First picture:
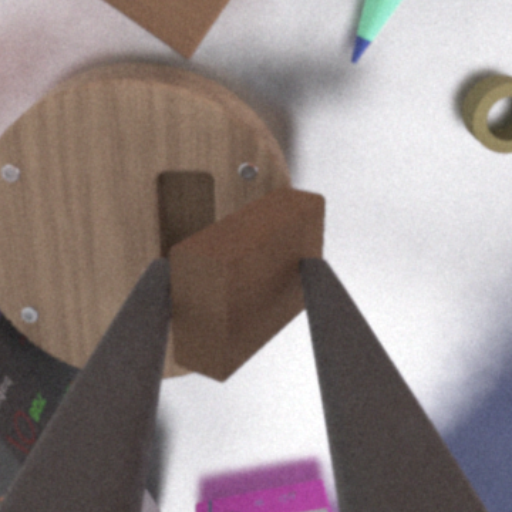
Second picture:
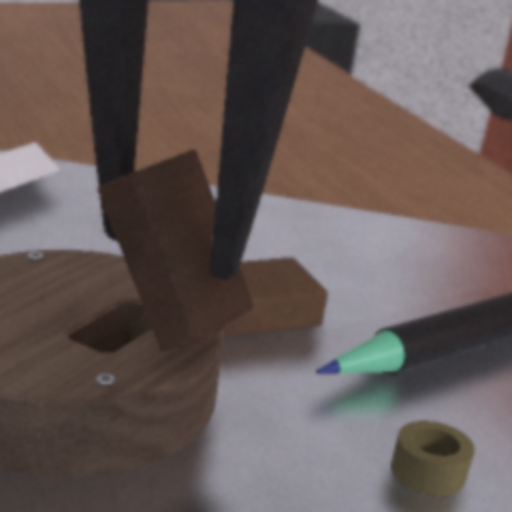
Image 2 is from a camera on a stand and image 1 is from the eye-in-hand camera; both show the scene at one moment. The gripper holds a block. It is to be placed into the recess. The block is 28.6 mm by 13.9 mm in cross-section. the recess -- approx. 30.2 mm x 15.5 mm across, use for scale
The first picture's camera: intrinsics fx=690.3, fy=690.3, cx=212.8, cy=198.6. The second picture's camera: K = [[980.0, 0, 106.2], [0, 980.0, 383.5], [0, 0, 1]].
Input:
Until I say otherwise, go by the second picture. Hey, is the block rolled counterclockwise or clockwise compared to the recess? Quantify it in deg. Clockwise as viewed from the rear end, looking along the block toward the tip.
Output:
0°

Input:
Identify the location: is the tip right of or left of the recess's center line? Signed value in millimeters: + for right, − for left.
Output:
24.6

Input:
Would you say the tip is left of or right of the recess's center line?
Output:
Right

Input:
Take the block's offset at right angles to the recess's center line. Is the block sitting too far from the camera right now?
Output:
No

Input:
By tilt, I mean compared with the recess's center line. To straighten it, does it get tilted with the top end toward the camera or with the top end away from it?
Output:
Top toward

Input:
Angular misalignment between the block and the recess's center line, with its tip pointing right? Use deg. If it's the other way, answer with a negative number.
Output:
26

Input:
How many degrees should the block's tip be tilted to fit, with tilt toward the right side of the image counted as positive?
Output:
-26°
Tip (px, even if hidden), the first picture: (299, 241)
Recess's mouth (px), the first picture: (186, 226)
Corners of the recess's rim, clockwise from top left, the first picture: (155, 173), (214, 173), (216, 275), (160, 275)
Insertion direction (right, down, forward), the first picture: [0.03, -0.37, 0.93]
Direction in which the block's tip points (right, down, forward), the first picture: [0.56, -0.29, 0.77]
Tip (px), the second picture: (208, 329)
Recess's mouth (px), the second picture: (118, 324)
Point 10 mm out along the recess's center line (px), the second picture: (120, 292)
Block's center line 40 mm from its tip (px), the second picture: (153, 185)
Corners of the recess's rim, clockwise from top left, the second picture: (63, 334), (129, 297), (171, 314), (107, 353)
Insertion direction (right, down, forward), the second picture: [-0.04, 0.84, 0.54]
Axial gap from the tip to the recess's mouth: 9.7 mm
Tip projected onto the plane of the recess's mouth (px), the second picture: (205, 360)
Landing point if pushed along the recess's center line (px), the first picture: (296, 226)

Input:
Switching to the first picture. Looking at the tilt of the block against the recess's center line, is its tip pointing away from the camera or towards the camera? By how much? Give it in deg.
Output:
Away, 2°

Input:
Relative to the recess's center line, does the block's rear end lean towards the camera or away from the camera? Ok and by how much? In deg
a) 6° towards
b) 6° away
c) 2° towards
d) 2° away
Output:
c

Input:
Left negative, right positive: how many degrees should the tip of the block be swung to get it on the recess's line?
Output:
-32°
